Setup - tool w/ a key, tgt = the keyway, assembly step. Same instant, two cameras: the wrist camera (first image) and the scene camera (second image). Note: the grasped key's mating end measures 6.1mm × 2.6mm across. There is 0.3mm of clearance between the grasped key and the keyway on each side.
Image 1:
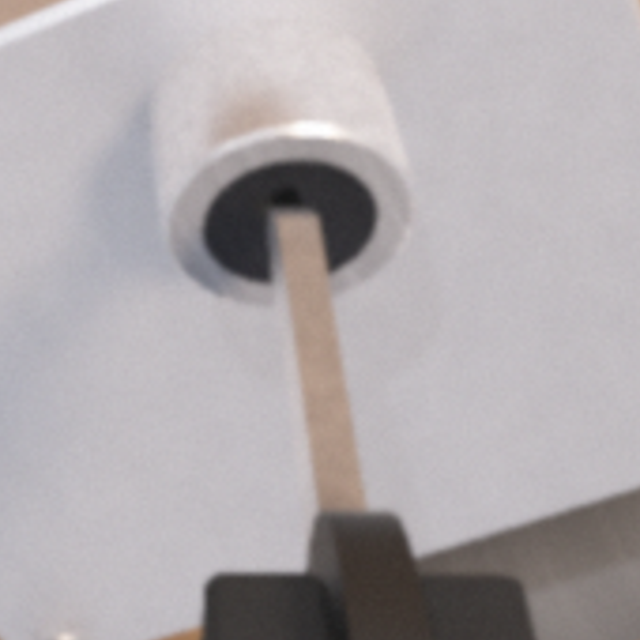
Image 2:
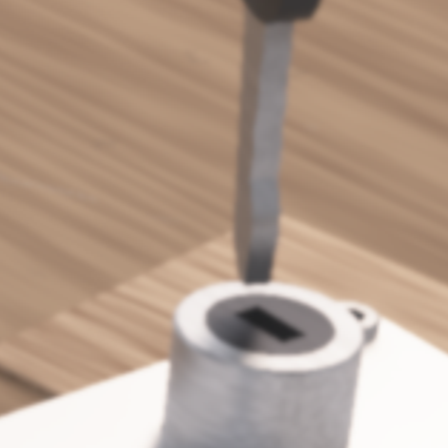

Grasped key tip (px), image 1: (288, 218)
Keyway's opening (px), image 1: (289, 223)
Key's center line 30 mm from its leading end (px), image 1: (349, 623)
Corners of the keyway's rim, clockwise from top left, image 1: (250, 201), (293, 185), (328, 245), (286, 261)
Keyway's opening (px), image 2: (269, 324)
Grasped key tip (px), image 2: (254, 281)
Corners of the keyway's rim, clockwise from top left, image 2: (232, 313), (257, 305), (307, 335), (282, 344)
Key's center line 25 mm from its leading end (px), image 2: (268, 25)
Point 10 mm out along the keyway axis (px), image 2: (282, 225)
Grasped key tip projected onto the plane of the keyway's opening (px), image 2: (251, 307)
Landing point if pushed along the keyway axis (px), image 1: (282, 189)
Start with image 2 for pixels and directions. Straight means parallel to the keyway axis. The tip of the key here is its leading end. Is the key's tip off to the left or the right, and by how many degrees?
The right, 4°
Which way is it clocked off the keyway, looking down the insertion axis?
Clockwise
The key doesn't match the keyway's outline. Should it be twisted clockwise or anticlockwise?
anticlockwise
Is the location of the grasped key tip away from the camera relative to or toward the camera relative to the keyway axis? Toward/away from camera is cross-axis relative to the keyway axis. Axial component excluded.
Away
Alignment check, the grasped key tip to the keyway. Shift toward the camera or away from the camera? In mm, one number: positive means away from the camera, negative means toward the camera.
-3
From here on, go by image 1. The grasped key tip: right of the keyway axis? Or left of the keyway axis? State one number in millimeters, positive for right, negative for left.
0
